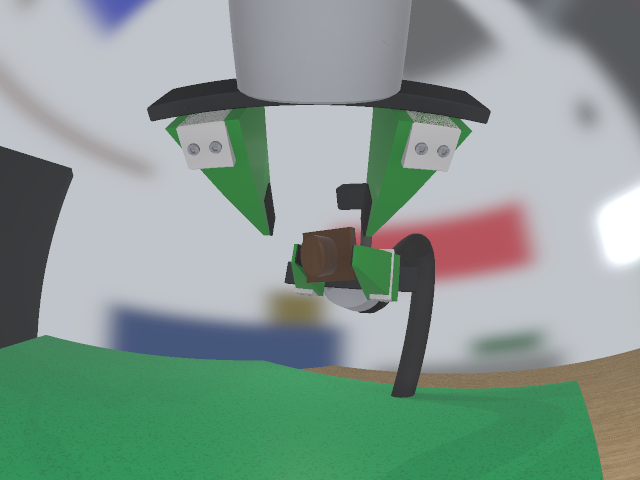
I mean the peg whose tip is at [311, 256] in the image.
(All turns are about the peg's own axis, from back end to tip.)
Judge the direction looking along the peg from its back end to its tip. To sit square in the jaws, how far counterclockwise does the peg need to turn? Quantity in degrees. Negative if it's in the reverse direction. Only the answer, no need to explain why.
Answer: 7
